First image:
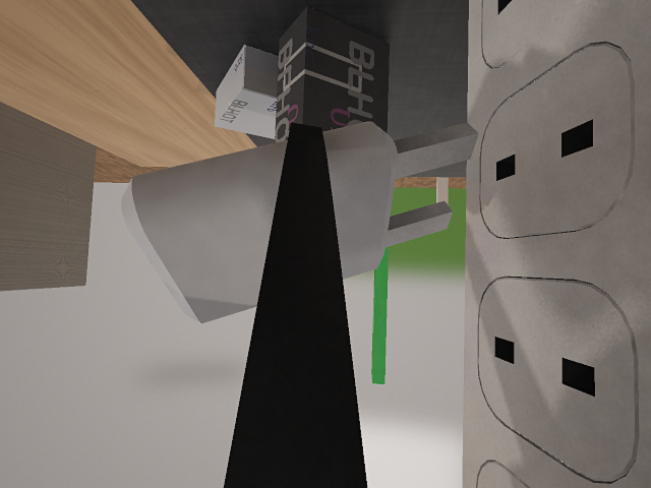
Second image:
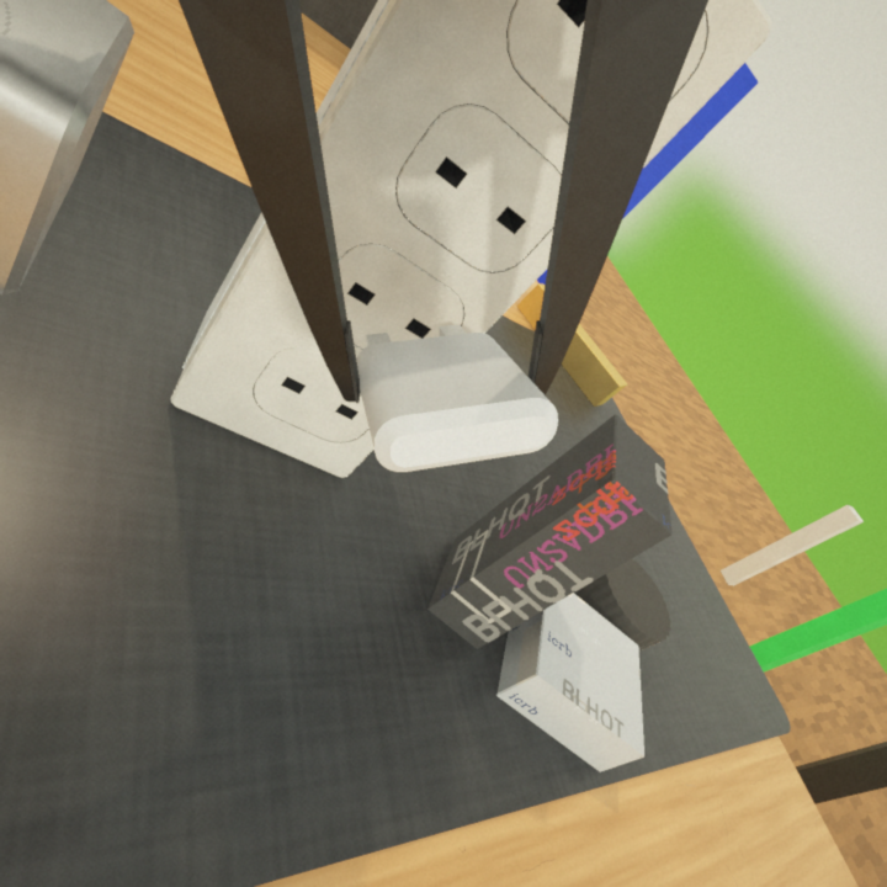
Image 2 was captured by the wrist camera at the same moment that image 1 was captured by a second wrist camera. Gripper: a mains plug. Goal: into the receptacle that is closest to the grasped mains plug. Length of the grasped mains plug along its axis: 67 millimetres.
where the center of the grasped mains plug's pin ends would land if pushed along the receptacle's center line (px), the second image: [413, 305]
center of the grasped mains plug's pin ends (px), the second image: [413, 335]
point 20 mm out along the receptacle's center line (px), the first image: [453, 147]
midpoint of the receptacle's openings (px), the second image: [390, 311]
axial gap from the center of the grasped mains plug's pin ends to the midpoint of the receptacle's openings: 16.4 mm
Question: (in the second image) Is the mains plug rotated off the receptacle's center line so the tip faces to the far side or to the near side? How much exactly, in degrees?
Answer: 16° to the far side
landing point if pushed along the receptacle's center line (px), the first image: [522, 186]
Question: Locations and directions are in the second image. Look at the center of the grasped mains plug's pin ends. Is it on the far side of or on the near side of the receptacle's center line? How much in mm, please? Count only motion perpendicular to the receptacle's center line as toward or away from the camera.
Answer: 2.5 mm to the near side
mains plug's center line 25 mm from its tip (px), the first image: [357, 209]
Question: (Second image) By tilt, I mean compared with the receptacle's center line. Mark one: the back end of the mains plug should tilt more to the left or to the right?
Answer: left
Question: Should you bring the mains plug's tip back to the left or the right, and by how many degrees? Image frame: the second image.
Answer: The right, 9°
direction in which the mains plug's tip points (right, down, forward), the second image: [-0.22, -0.48, 0.85]
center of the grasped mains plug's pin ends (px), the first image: [458, 181]
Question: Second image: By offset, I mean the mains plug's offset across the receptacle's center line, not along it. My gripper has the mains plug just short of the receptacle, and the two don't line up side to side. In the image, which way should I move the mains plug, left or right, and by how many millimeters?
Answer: Left, 7.2 mm
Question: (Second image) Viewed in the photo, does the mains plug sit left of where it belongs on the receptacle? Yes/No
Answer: No
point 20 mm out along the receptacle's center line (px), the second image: [389, 348]
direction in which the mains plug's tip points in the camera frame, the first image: [0.94, -0.28, 0.19]
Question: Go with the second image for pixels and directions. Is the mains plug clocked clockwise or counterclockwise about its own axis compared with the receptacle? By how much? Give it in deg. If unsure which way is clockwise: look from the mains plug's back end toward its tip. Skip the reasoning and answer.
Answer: 38° counterclockwise
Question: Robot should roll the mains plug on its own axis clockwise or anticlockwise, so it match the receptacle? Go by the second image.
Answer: clockwise
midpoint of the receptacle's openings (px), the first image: [536, 155]
